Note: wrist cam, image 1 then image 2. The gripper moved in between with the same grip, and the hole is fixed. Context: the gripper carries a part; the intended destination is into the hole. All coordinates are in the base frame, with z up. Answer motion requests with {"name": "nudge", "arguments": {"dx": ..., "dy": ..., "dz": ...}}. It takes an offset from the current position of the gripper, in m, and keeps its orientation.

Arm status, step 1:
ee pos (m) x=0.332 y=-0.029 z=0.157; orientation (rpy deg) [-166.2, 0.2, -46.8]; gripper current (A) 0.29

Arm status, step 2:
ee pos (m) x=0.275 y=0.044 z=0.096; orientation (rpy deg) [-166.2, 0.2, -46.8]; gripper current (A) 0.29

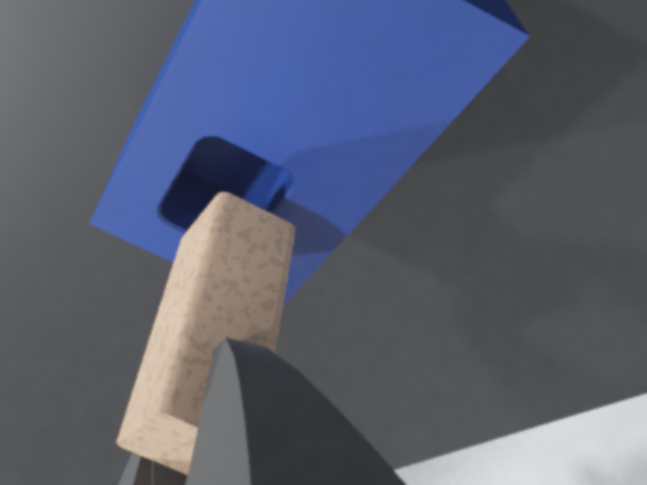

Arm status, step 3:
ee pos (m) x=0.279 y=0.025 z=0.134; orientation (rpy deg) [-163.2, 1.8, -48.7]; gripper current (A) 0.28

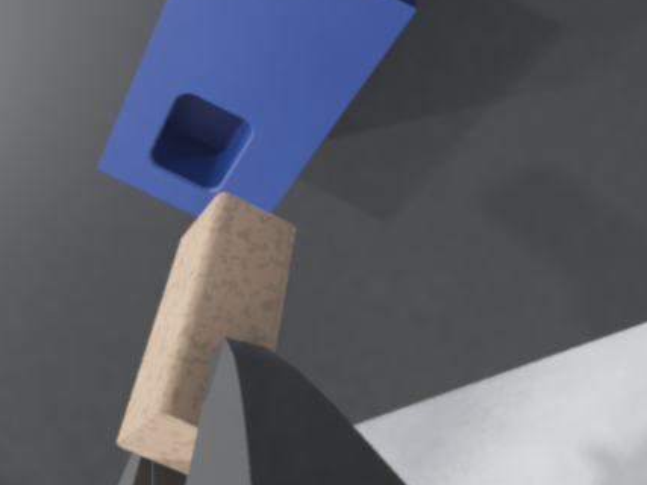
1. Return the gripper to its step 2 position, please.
{"name": "nudge", "arguments": {"dx": -0.004, "dy": 0.019, "dz": -0.038}}

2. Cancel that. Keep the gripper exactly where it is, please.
{"name": "nudge", "arguments": {"dx": 0.000, "dy": 0.000, "dz": 0.000}}
